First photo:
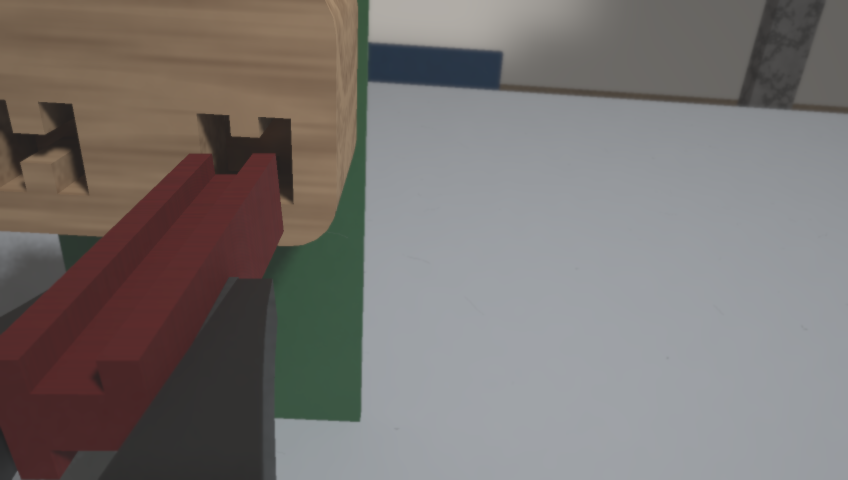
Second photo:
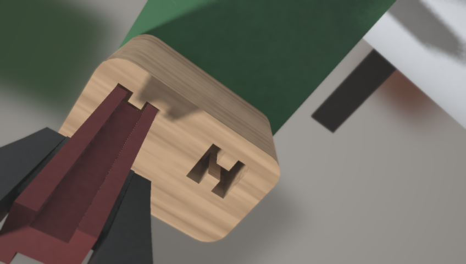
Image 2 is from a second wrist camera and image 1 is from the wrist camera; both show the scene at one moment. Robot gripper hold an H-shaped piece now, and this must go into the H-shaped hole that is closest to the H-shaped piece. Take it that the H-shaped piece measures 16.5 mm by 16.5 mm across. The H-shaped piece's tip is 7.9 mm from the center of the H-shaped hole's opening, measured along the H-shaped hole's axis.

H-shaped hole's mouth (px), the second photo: (127, 115)
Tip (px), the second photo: (127, 115)
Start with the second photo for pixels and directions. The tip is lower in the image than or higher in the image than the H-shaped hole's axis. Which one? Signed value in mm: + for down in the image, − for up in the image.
-3.2
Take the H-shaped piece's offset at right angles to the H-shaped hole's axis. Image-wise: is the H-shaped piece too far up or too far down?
Too far up
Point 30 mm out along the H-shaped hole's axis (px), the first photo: (201, 221)
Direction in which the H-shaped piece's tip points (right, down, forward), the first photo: [0.01, -0.44, 0.90]
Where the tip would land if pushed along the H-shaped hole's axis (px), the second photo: (133, 107)
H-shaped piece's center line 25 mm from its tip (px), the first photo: (196, 251)
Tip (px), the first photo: (238, 193)
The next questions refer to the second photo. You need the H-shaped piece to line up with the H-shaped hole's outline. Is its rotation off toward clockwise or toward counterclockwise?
It's off toward counterclockwise.
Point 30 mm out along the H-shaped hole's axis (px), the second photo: (101, 153)
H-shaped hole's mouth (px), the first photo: (246, 160)
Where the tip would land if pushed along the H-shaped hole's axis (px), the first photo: (247, 179)
